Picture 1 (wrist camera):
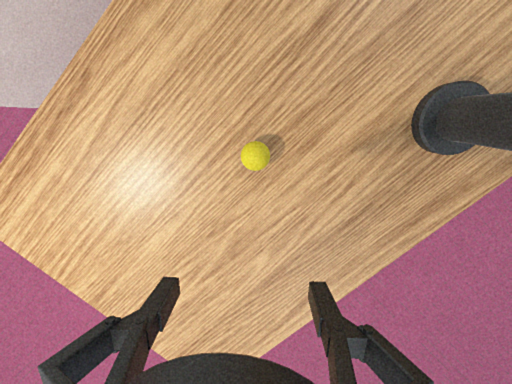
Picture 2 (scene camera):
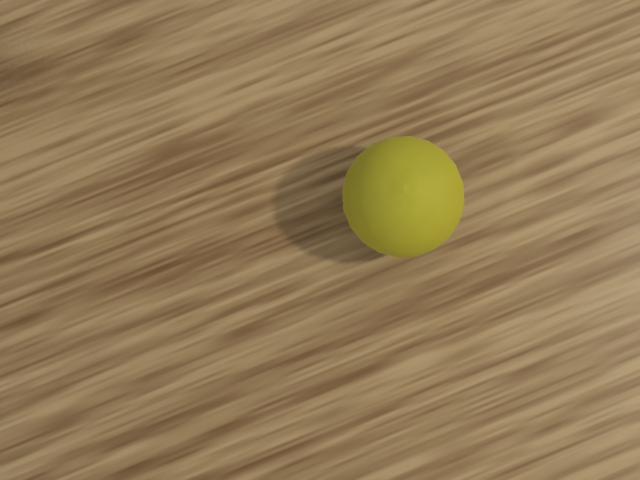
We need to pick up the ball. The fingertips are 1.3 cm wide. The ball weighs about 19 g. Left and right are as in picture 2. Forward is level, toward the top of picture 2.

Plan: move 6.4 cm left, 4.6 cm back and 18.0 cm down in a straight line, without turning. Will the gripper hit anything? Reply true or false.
true
